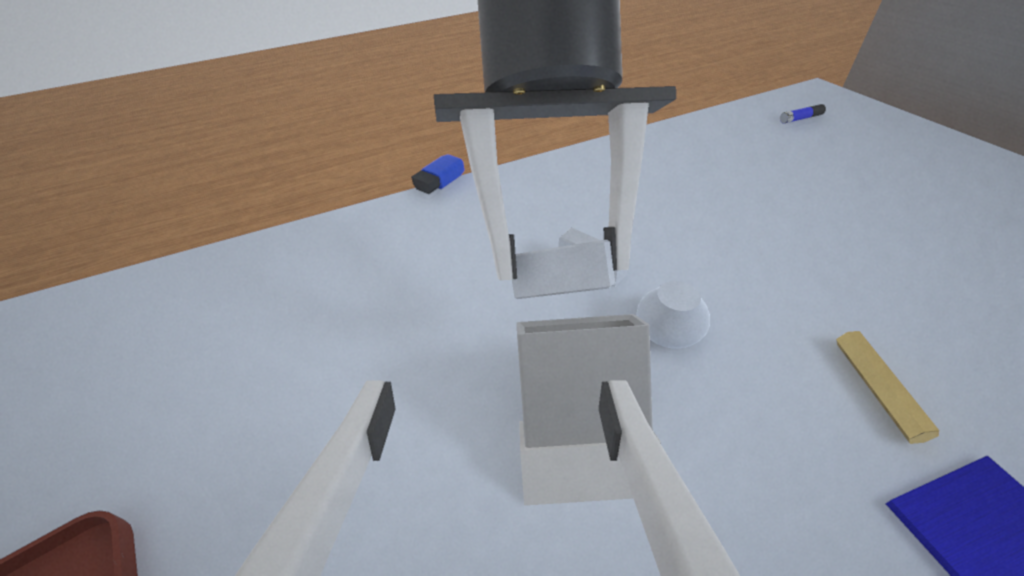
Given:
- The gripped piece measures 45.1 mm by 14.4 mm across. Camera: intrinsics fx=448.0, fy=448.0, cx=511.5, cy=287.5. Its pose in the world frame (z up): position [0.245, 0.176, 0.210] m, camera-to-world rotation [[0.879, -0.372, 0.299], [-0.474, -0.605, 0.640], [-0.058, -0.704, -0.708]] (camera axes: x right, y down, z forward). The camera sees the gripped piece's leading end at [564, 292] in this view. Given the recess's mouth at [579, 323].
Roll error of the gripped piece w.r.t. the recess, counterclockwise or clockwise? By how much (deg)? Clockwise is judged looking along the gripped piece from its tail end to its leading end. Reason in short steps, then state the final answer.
Across its leading end, its midline runs from [521, 297] to [611, 287]
Matched to the recess, that would run from [519, 299] to [610, 285]
So it's rolled about 21° clockwise
Final answer: clockwise, 21 degrees
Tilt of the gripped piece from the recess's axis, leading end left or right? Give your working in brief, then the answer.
Leading end at [564, 292]
20 mm back along its center line: [558, 250]
If it were straight, that would be at [562, 249]
The difference has a component of 3.8 px left
At about 2.17 px/mm, that's 3.8 / 2.17 = 1.8 mm
Its tail end leans asin(1.8 / 20) = 5° that way, so its leading end points right
Final answer: right
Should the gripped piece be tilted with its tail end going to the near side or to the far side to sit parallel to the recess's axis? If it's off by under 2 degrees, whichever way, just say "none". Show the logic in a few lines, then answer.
If it were straight, the gripped piece would be seen about 82° from end-on
It's seen about 85° from end-on
Its tail end leans 85 - 82 = 3° to the far side, so its leading end points to the near side
Final answer: near side
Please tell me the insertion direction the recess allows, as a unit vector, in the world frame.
[-0.27, -0.55, -0.79]
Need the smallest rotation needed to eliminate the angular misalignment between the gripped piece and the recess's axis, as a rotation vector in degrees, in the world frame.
[5, 1, -3]
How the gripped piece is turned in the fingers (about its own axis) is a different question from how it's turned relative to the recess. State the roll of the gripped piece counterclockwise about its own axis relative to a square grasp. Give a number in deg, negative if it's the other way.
-29
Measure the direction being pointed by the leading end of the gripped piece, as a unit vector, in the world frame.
[-0.22, -0.63, -0.74]
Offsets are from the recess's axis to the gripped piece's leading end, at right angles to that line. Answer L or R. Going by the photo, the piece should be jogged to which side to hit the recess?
R
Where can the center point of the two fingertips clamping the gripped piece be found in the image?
[562, 273]
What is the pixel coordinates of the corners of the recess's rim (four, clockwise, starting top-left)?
[523, 323], [628, 315], [639, 324], [525, 332]
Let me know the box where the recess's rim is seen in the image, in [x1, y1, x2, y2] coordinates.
[523, 315, 639, 332]
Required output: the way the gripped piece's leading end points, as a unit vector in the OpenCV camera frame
[0.15, 0.99, 0.05]
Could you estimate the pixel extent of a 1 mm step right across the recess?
2.2
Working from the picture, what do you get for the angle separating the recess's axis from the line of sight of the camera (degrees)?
78 degrees
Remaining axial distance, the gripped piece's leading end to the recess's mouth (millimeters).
14.2 mm
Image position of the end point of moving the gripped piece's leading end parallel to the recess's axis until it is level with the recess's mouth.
[566, 322]
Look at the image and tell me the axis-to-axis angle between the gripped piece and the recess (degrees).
6 degrees
